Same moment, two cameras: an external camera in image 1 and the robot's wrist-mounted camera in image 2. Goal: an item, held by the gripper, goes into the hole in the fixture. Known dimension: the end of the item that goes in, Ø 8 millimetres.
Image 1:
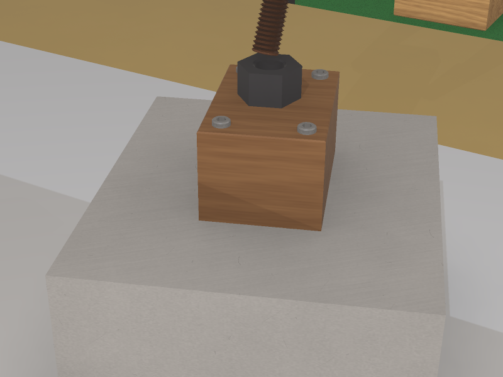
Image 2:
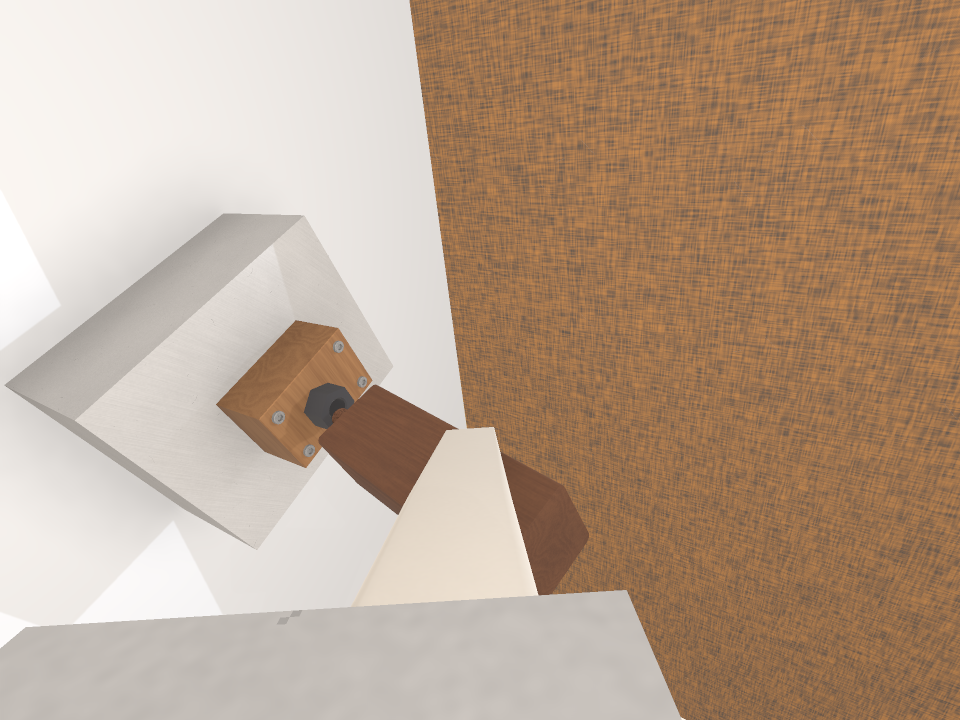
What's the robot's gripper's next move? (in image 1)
Tilt the item's back end 11 degrees left and 13 degrees towards the camera, pivoting on its tip. Shift the item 0.1 cm right and 0.3 cm towards the camera. Then slide it straight in.
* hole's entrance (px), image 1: x=269, y=63
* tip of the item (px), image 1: x=265, y=52
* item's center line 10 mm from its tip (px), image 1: x=272, y=17
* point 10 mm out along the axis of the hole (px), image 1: x=270, y=29
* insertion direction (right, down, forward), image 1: [-0.01, 0.87, 0.49]
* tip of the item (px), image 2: x=340, y=417
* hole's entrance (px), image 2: x=338, y=408
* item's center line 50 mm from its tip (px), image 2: x=411, y=463
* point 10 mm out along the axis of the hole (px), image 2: x=356, y=414
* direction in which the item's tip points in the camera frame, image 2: [-0.67, -0.23, 0.71]
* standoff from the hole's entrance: 0.2 cm
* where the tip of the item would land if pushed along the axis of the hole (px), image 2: x=336, y=416
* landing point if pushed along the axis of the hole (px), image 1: x=264, y=60
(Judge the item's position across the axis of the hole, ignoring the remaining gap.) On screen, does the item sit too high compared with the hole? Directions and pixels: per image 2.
No
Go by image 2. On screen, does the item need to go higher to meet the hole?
Yes
